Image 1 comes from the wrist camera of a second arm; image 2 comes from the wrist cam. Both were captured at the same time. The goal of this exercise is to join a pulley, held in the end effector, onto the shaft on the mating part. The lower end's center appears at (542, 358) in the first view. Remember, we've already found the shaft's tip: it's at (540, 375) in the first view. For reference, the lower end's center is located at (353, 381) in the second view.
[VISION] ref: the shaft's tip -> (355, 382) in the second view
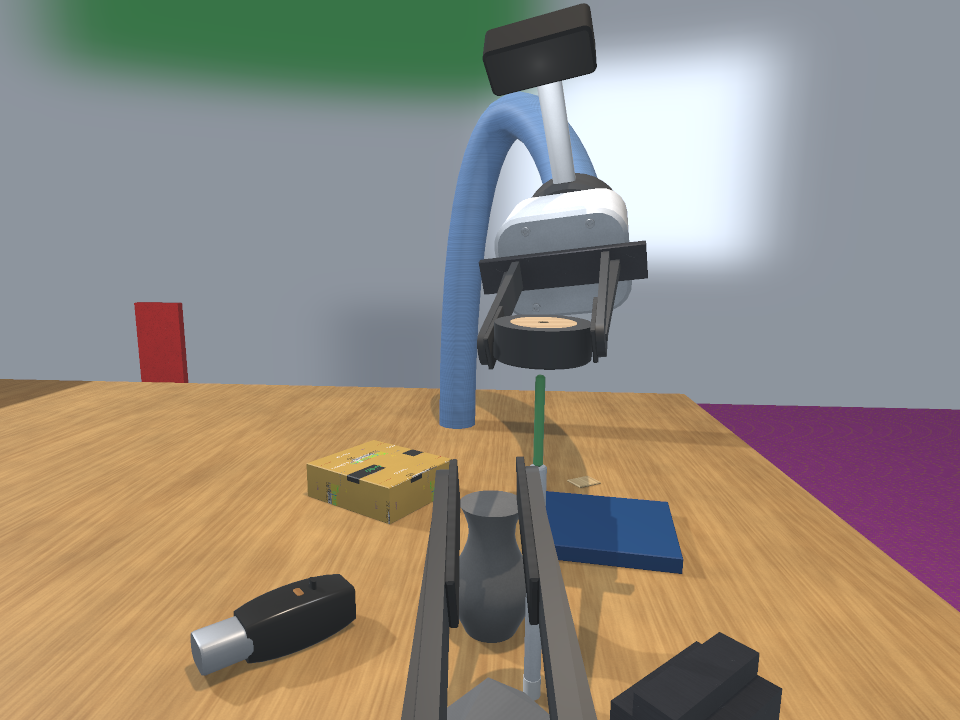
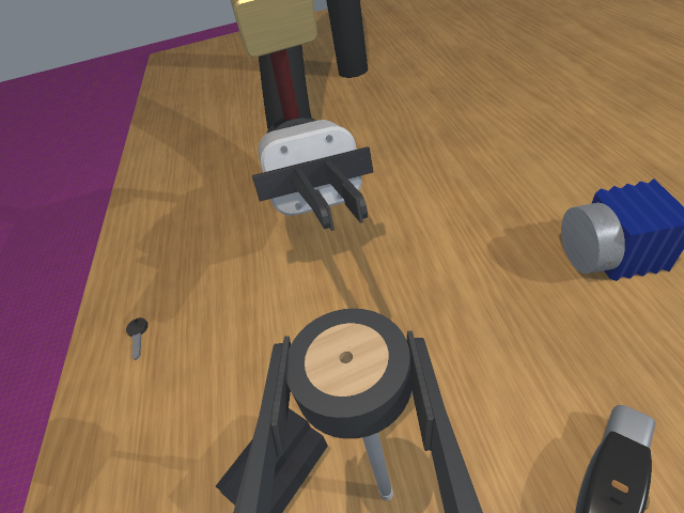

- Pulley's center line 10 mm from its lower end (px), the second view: (348, 365)
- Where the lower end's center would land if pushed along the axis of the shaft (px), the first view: (541, 373)
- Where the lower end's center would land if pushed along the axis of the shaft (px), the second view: (355, 390)

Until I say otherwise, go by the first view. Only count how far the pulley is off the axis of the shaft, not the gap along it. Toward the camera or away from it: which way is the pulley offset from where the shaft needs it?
Away

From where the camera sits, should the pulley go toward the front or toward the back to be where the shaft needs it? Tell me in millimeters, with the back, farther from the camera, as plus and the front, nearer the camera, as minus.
-2.9 mm

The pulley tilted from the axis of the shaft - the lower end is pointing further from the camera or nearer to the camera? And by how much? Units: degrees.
Further, 4 degrees

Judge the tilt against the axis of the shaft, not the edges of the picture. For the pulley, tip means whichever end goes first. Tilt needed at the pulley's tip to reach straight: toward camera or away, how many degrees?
Toward, 4°
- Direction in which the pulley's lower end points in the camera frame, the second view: [0.18, 0.71, 0.68]
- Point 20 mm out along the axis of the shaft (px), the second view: (347, 353)
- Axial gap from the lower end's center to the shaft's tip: 6.5 mm
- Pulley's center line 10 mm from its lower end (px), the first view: (543, 334)
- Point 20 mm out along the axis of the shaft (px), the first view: (541, 325)
